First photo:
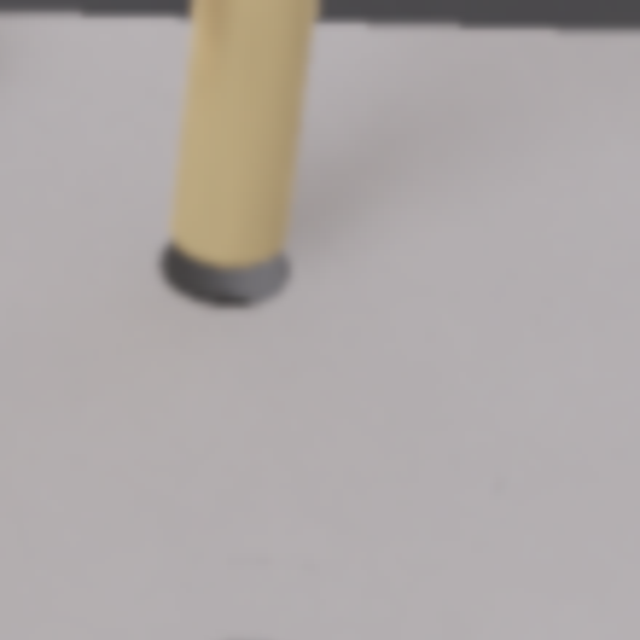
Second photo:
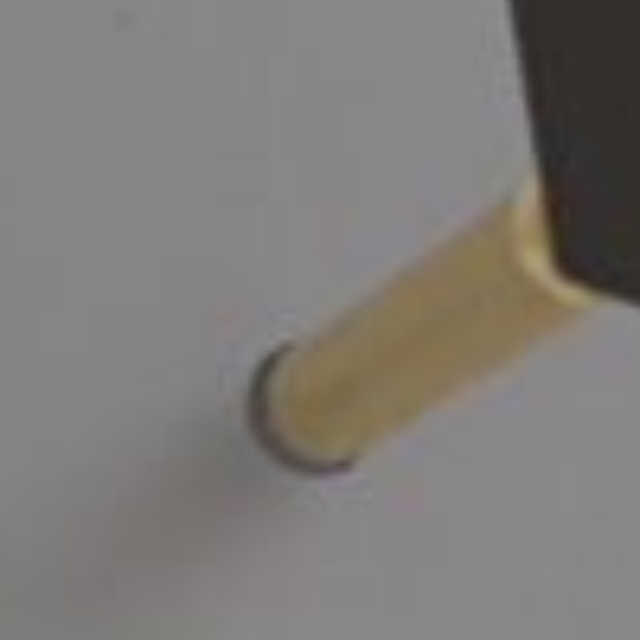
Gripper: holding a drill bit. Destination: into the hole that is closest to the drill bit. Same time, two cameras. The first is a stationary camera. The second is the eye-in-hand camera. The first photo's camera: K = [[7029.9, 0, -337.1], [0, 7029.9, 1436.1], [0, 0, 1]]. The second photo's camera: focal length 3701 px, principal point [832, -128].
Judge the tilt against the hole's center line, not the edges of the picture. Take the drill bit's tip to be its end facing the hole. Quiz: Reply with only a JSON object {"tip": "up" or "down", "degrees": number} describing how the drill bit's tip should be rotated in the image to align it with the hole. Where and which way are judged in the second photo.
{"tip": "down", "degrees": 2}
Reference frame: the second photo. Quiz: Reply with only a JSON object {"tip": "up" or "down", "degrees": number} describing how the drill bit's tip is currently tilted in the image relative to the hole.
{"tip": "up", "degrees": 2}
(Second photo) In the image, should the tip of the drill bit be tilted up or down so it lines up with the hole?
down
